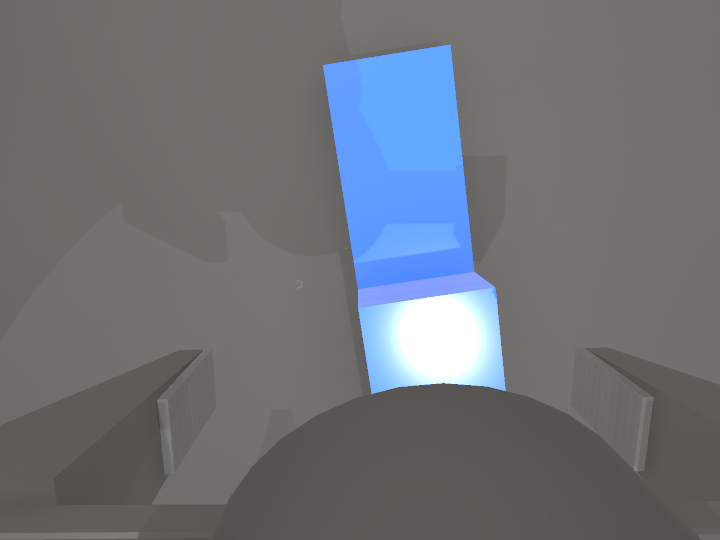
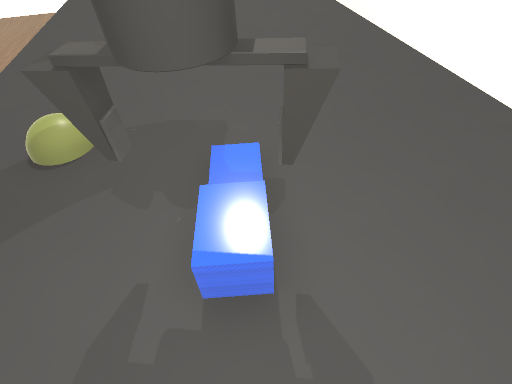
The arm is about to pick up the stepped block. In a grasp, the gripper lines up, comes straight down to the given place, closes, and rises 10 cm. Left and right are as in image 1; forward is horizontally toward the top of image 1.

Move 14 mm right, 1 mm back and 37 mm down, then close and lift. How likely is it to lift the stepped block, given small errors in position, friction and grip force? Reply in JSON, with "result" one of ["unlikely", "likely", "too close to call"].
{"result": "too close to call"}

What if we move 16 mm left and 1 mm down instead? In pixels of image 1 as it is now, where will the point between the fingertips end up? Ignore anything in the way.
(336, 376)

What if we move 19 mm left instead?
(325, 377)
